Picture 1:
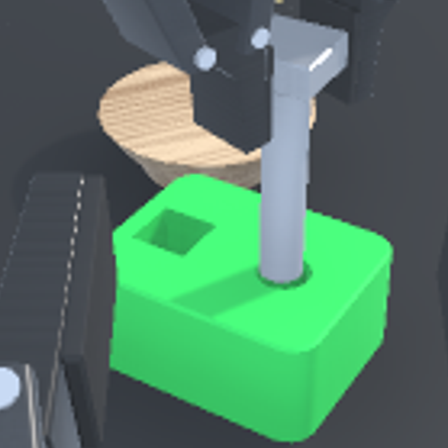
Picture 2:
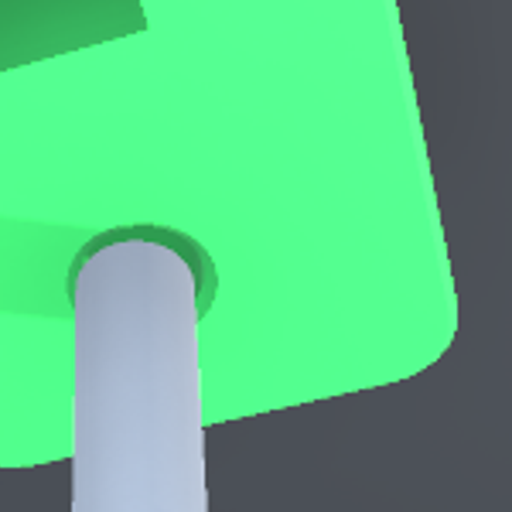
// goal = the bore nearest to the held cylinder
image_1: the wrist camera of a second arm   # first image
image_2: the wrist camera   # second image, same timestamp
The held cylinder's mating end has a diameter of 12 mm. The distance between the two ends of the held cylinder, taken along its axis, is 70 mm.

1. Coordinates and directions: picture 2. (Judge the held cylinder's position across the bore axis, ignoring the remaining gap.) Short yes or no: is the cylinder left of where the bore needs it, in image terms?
Yes
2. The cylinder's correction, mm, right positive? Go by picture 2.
0.7 mm
